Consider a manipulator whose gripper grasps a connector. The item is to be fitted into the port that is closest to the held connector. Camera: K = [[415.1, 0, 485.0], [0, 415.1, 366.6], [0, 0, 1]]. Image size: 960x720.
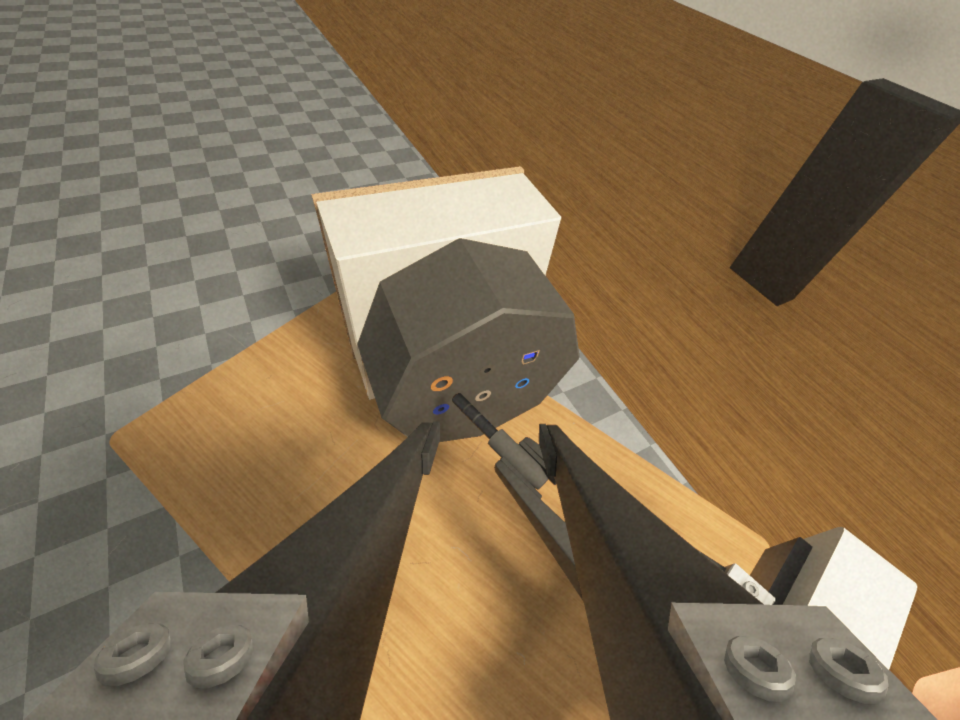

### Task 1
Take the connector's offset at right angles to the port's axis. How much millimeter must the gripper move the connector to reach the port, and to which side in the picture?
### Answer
3.8 mm to the left
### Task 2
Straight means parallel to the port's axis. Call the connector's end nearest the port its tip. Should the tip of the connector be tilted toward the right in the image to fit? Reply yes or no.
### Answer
yes
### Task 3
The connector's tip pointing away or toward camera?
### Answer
toward
